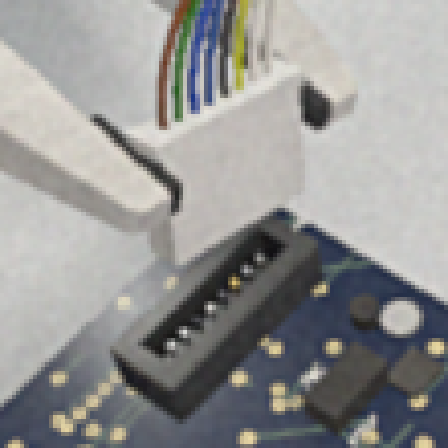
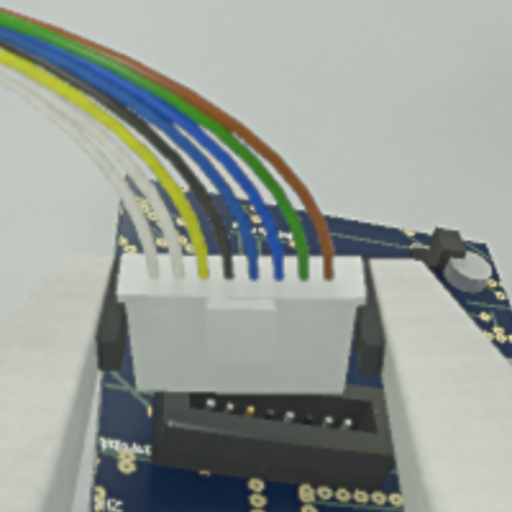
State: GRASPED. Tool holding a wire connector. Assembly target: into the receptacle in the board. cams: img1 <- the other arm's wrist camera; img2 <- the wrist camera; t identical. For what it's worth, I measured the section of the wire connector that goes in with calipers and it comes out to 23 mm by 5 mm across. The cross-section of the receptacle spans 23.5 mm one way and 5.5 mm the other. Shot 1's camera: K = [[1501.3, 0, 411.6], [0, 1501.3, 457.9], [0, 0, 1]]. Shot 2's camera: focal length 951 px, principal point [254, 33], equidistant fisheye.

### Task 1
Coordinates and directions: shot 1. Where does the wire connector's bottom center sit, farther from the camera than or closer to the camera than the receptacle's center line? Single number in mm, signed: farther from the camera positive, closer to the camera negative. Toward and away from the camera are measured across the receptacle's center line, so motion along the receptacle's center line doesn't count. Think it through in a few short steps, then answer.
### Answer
Shot 1: bottom at [231, 221], receptacle at [214, 294]
Shot 2: bottom at [240, 376], receptacle at [284, 405]
Let g be the gap along the axis, d the offset away from shot 1's camera, and s the offset to the right in shot 1
s ≈ 4.7 mm
In shot 1 it looks 8.3 mm out along the axis: 0.62 g + 0.78 d - 0.01 s = 8.3
In shot 2 it looks 1.0 mm out along the axis: 0.72 g - 0.68 d + 0.16 s = 1.0
Solving: g = 6.0 mm, d = 6.0 mm
So: +6.0

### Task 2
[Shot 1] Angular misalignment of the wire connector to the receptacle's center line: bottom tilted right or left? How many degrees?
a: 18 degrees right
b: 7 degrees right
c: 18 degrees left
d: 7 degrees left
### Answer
d

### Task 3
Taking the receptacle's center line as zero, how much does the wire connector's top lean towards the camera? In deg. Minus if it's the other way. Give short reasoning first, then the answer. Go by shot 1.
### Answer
If it were straight, the wire connector would be seen about 41° from end-on
It's seen about 57° from end-on
Its top leans 57 - 41 = 16° farther from the camera, so its bottom points closer to the camera
So: -16

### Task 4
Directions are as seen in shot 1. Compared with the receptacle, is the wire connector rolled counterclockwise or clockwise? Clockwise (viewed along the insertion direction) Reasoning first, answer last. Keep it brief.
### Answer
Across its bottom, its midline runs from [164, 261] to [293, 184]
Matched to the receptacle, that would run from [166, 262] to [291, 183]
So it's rolled about 2° clockwise
So: clockwise

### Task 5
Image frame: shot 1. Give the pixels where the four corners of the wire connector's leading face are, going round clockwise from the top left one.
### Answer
[151, 254], [279, 178], [306, 191], [178, 268]

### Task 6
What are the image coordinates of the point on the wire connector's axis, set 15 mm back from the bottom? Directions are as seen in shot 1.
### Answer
[219, 118]

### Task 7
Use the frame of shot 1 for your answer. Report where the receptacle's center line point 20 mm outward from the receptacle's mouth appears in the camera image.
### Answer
[183, 192]

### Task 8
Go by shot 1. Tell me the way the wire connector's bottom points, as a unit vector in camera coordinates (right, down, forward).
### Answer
[0.02, 0.74, 0.67]

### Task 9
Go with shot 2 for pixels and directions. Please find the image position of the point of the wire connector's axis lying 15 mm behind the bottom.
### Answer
[241, 291]

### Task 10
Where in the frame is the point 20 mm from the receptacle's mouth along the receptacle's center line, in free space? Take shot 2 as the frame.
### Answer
[338, 285]

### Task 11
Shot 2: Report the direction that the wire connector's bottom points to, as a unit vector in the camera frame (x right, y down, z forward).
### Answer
[-0.02, 0.83, 0.56]

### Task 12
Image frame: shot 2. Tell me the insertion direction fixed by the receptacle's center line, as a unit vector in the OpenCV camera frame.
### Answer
[-0.27, 0.87, 0.40]

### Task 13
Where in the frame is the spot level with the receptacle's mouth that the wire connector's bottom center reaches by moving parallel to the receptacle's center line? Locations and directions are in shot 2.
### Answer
[226, 409]

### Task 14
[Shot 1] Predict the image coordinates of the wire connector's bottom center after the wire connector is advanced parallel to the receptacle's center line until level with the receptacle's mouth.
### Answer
[239, 250]

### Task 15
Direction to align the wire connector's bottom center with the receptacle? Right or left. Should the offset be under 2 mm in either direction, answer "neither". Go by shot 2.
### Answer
right

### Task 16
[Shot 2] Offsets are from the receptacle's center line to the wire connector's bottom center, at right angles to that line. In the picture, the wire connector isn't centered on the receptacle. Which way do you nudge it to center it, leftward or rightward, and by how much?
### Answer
Rightward, 6.1 mm
